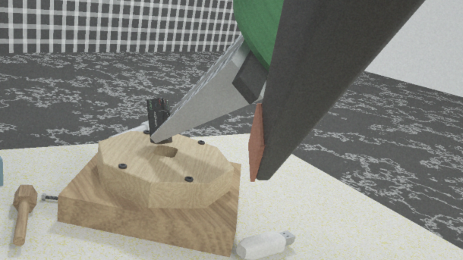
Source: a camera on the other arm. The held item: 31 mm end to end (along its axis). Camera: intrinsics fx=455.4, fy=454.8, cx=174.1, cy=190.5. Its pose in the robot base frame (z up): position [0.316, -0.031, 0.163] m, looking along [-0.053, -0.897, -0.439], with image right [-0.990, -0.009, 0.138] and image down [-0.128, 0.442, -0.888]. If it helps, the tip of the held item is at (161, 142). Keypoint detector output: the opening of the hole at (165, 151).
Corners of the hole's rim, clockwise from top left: (158, 144), (178, 148), (174, 158), (152, 154)
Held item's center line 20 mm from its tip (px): (159, 115)
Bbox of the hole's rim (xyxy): [152, 144, 178, 158]
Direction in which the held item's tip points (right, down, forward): [0.09, 1.00, -0.02]
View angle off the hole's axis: 69 degrees
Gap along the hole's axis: 6.0 mm
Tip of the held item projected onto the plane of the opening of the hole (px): (160, 150)
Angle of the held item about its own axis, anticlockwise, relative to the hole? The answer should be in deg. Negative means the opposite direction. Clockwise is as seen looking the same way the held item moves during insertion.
-7
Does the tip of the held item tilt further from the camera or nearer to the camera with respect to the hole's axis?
Nearer
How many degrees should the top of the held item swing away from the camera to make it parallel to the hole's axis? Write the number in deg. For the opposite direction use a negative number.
-28
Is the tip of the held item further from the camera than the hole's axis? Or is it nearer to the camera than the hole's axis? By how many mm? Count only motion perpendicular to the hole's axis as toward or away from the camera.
0.7 mm further
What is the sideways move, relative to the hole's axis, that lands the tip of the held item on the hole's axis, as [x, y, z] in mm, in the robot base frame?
[-4.0, 0.8, 0.0]
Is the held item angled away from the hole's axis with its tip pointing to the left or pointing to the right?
Right
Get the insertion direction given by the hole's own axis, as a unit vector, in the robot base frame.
[0.00, 0.00, -1.00]
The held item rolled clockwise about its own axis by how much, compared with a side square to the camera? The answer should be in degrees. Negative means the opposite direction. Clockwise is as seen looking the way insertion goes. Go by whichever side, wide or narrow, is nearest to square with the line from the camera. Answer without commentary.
16
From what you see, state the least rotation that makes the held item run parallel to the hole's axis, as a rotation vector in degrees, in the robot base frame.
[-27, -13, 0]
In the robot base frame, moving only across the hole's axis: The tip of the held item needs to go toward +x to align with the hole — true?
No
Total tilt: 30 degrees
